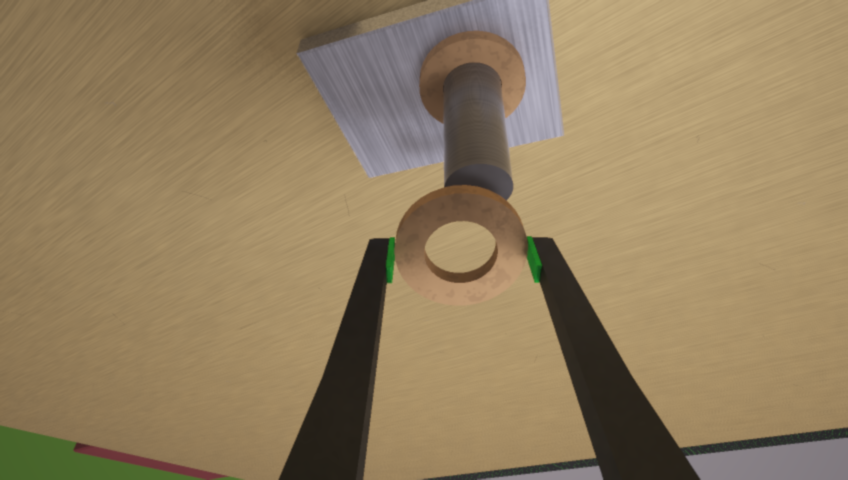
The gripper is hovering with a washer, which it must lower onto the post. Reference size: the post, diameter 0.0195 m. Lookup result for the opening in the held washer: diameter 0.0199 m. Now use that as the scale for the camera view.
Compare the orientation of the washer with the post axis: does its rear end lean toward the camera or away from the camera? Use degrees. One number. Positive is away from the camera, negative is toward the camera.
-21.5
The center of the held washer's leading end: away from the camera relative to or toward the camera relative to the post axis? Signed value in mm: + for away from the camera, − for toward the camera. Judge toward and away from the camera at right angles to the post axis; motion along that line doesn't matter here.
8.1
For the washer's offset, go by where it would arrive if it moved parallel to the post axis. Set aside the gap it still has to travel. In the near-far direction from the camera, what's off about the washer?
It's too far from the camera.
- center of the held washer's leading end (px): (459, 243)
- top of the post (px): (478, 189)
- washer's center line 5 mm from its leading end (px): (460, 253)
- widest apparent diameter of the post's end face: 70 px
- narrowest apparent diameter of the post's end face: 47 px
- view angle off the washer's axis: 31.9 deg
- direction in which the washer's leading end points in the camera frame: [0.01, -0.52, 0.85]
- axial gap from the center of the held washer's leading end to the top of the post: 12.8 mm
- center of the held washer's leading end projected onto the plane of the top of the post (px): (458, 208)
